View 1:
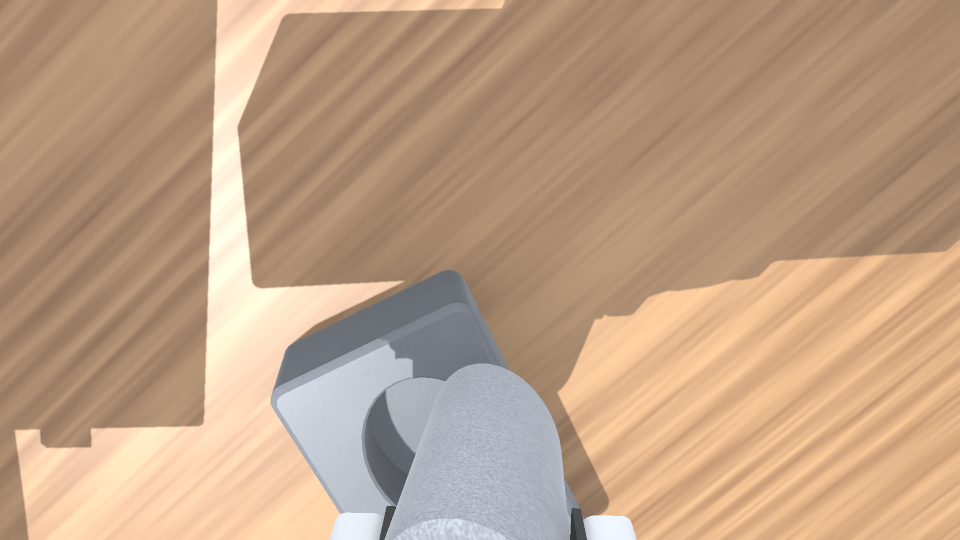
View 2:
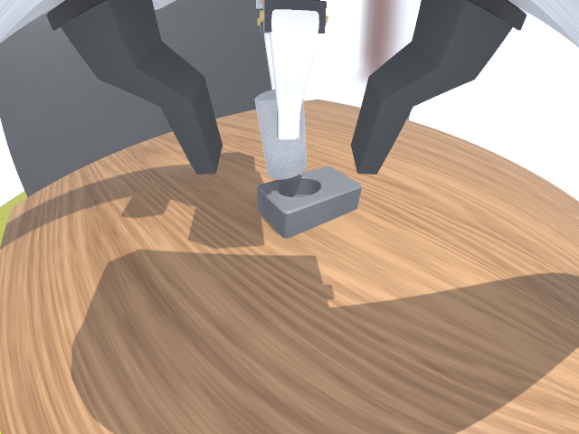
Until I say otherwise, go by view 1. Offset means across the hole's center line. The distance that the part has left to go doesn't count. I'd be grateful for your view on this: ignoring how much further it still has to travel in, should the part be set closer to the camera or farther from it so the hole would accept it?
farther
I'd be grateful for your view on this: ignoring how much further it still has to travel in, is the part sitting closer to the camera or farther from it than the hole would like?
closer
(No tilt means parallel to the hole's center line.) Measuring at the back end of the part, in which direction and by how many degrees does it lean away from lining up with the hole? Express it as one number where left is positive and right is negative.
+9°
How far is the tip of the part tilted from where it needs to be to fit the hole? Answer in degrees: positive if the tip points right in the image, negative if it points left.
+9°
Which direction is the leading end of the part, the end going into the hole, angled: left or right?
right
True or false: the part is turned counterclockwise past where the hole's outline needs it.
False
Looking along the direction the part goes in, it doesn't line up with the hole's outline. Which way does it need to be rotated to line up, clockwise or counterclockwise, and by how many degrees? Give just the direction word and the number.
counterclockwise 5
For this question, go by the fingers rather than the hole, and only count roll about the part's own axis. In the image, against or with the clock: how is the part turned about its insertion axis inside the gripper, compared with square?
against the clock
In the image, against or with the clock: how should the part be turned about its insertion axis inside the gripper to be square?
with the clock
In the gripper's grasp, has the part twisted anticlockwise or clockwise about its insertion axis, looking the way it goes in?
Anticlockwise
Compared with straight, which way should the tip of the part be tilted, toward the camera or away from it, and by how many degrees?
Toward the camera, 9°
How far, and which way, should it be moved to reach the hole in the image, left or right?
12 mm left
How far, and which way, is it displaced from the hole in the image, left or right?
12 mm right
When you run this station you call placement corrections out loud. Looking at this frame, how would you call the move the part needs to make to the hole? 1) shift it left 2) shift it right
1
